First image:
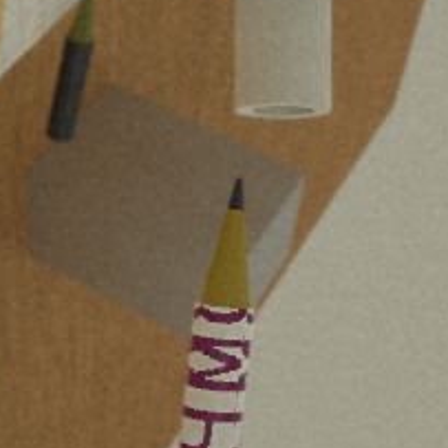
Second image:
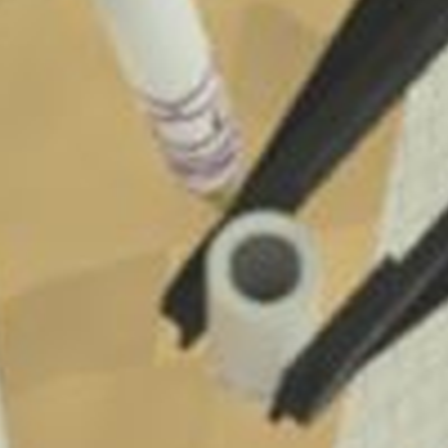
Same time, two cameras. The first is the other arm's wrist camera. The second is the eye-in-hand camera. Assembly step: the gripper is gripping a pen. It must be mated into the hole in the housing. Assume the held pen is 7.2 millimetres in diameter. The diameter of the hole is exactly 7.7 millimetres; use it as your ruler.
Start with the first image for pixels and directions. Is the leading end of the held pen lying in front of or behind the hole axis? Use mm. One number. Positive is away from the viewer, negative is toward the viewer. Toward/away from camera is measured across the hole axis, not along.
0

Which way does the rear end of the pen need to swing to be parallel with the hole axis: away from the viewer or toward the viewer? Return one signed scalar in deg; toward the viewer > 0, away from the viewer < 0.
4

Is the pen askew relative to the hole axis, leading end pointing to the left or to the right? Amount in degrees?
6° right
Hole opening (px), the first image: (283, 110)
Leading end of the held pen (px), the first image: (239, 177)
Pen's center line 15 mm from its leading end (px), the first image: (225, 301)
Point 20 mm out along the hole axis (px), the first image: (283, 275)
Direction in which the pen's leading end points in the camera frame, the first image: [0.11, -0.99, 0.04]
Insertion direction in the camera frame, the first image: [0.00, -1.00, 0.10]
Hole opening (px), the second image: (265, 267)
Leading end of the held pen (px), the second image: (226, 210)
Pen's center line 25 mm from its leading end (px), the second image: (192, 122)
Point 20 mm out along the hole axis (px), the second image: (269, 209)
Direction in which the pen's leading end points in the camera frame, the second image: [0.19, 0.31, 0.93]
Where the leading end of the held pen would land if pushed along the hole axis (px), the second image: (226, 234)
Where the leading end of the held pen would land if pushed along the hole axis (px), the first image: (239, 110)
